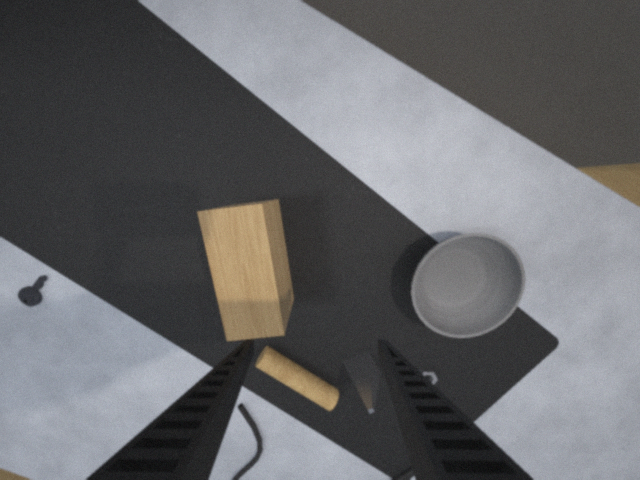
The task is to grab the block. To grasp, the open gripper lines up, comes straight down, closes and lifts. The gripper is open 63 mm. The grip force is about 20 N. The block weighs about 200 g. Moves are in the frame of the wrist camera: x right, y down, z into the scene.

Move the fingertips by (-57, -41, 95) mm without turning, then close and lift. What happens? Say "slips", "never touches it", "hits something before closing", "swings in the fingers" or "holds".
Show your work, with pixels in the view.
Open fingertips: (220, 254) and (289, 254)
Their height above the table: 30 mm
Way in: clear.
The fingers overlap it by 36 mm from their tips.
Width at the pads: 49 mm
Once gripped, the pads press on it about 5° from head-on.
Weight: about 200 g
Center of mass: (255, 263), 8 mm horizontally from the middle of where it's gripped
The pads can hold that.
Answer: holds

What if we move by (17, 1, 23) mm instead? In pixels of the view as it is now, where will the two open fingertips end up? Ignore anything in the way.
(292, 330) and (396, 330)

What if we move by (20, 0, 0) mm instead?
(293, 345) and (417, 345)

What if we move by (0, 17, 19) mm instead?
(263, 360) and (369, 360)

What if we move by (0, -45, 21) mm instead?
(263, 254) and (369, 254)

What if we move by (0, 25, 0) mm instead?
(254, 394) and (377, 394)

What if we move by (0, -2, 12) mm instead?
(259, 333) and (372, 333)

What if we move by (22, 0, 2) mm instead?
(297, 344) and (420, 344)

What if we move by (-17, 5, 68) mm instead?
(256, 313) and (335, 313)
